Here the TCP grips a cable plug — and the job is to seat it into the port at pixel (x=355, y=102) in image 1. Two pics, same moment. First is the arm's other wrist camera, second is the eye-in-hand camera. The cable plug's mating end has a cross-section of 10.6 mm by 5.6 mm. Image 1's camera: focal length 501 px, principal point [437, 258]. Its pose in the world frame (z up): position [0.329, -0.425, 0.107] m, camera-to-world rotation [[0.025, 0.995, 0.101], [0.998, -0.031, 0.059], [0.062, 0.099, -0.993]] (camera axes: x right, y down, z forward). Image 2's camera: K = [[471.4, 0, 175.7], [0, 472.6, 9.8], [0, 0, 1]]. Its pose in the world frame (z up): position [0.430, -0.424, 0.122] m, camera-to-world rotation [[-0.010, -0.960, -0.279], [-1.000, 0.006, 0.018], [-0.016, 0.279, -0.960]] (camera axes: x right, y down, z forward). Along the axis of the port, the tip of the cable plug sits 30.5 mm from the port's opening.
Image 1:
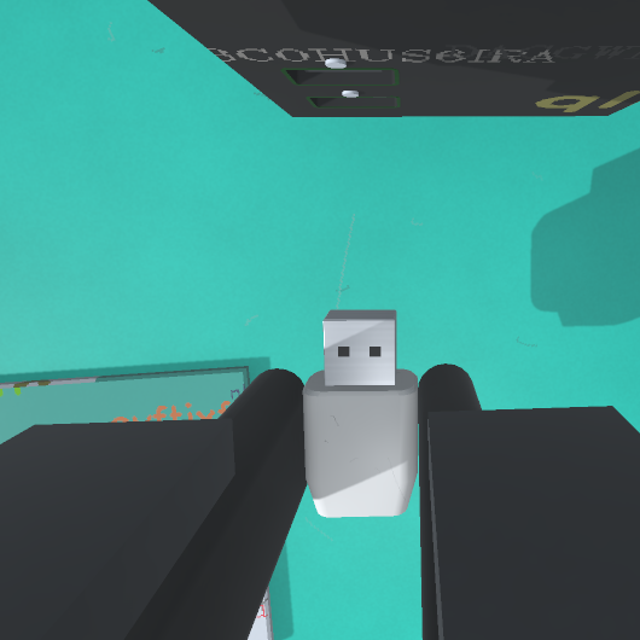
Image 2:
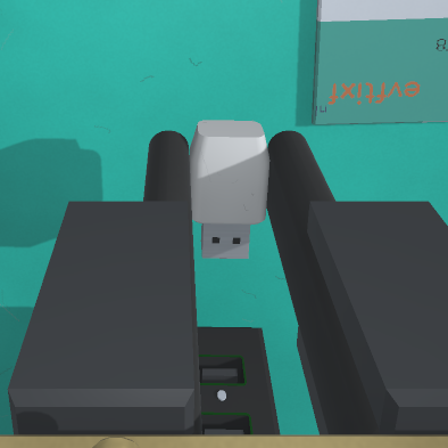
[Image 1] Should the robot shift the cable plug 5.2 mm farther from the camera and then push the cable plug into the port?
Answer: Not yet. That move goes the wrong way. Swing the cable plug's rear end 3 degrees closer to the camera, pivoting on its leading end. Move the cable plug 5.2 mm closer to the camera. Then push it straight in.
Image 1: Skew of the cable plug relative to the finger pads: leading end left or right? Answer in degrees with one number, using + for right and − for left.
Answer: 1
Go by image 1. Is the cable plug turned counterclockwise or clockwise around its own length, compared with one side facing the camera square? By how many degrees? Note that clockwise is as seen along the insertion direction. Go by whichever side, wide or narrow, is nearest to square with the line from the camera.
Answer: Counterclockwise, 6 degrees
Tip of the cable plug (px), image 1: [361, 314]
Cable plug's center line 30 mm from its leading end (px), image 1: [363, 493]
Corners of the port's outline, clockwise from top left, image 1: [308, 97], [396, 97], [397, 106], [317, 107]
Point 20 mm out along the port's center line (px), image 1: [359, 248]
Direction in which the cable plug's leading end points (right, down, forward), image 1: [0.01, -0.99, -0.15]
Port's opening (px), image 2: [219, 369]
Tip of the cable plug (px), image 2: [224, 250]
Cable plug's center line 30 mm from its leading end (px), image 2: [230, 133]
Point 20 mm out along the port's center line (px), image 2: [222, 304]
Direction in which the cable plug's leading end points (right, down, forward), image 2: [-0.02, 0.97, 0.23]
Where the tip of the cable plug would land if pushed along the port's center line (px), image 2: [220, 349]
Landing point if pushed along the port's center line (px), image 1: [354, 109]
